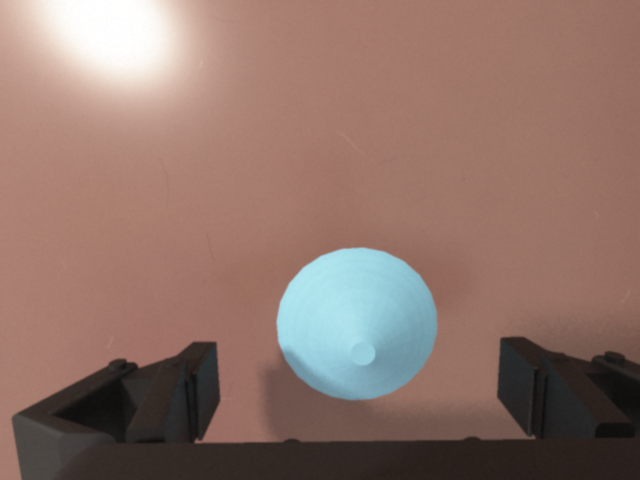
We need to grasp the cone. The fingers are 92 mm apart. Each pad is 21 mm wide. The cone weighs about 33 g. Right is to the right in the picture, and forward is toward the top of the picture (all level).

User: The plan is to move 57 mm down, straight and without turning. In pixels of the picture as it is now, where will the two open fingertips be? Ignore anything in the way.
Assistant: (250, 311) and (445, 308)

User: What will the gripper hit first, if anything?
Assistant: The table
